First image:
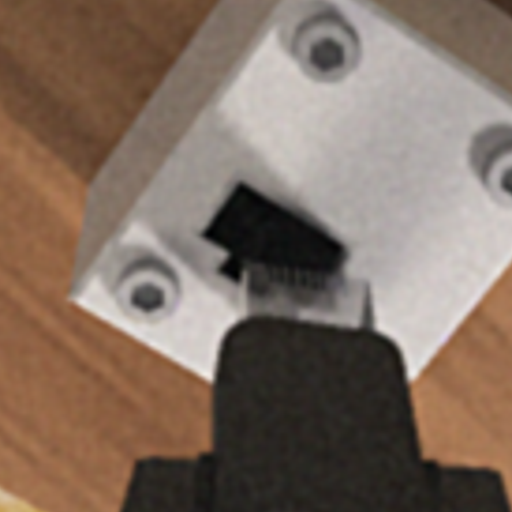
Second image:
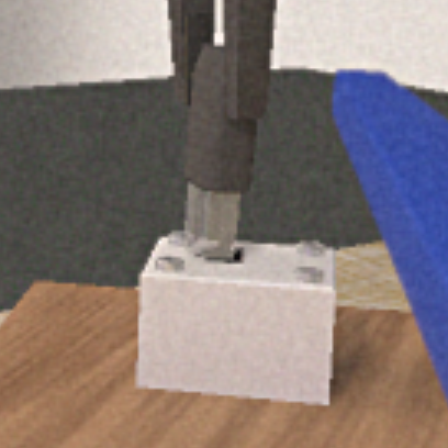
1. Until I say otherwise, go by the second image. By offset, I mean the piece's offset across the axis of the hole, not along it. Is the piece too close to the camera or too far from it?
Too close
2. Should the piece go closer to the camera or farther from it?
Farther
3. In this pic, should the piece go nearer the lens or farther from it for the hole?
Farther
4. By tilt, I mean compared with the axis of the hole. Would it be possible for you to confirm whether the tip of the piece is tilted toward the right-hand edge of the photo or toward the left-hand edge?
It is tilted toward the left-hand edge.
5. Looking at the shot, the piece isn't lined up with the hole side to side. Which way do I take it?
Right
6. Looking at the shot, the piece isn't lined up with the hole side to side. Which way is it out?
Left
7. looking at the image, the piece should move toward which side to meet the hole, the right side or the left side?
the right side
